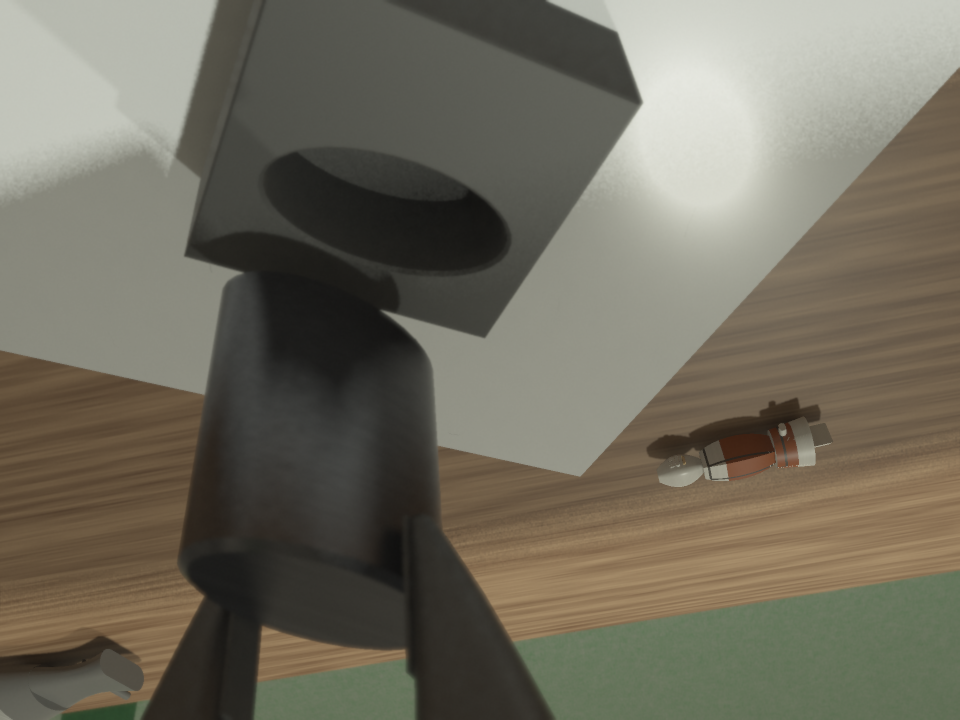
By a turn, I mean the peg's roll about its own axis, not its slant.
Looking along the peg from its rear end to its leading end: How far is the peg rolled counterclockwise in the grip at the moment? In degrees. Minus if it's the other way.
25
